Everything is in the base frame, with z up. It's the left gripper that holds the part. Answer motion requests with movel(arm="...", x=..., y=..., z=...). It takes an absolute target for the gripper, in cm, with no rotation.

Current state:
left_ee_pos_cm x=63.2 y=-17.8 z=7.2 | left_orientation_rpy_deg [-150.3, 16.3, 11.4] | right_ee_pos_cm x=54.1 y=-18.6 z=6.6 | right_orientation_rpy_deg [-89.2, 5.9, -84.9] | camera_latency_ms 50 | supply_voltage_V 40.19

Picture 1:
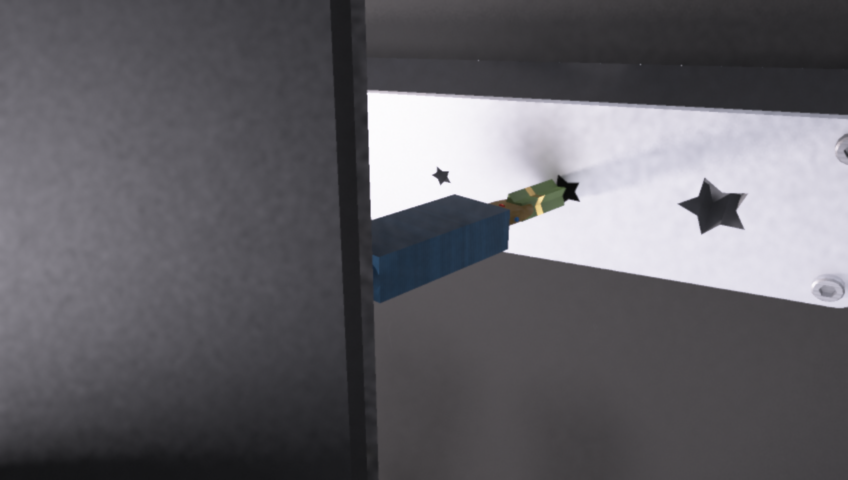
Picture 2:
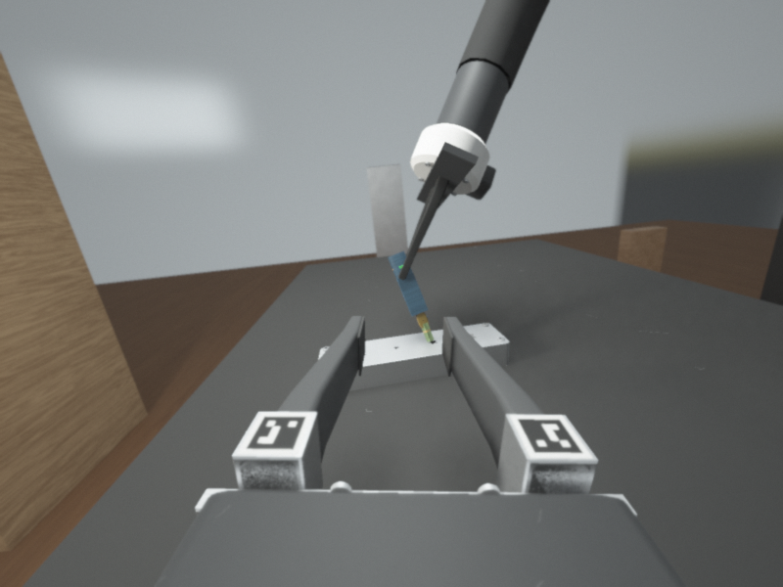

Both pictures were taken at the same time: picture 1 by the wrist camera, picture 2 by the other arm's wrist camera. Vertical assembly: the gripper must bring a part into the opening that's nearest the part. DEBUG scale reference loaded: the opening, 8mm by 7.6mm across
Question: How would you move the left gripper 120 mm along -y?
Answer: movel(arm="left", x=63.2, y=-29.8, z=7.2)
